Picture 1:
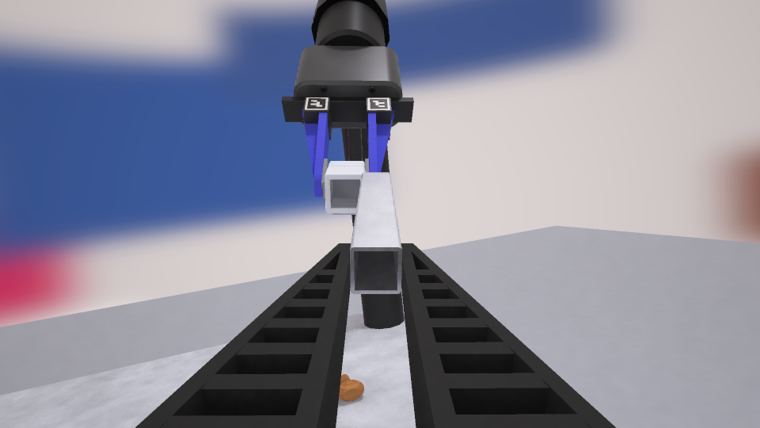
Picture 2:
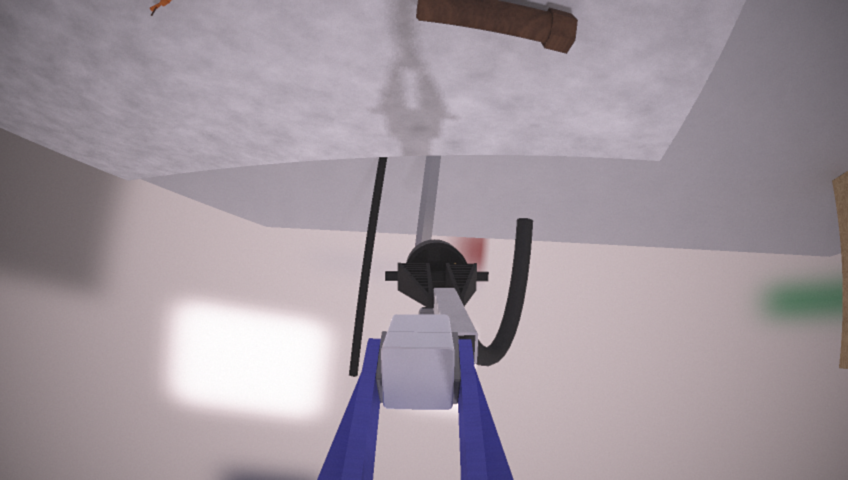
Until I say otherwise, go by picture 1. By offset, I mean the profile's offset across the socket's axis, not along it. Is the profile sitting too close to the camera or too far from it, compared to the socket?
Too close

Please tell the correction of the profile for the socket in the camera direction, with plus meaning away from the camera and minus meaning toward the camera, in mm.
+7.3 mm

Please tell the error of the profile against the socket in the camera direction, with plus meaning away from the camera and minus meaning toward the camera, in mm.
-7.3 mm

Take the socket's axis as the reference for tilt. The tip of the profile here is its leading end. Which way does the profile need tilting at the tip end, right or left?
Left

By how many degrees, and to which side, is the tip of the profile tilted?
2° to the right

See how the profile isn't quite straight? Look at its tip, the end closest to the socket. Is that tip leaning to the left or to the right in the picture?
Right

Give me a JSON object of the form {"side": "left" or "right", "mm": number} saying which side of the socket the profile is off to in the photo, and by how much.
{"side": "right", "mm": 16.7}

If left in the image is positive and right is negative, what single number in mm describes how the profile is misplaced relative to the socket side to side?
-16.7 mm
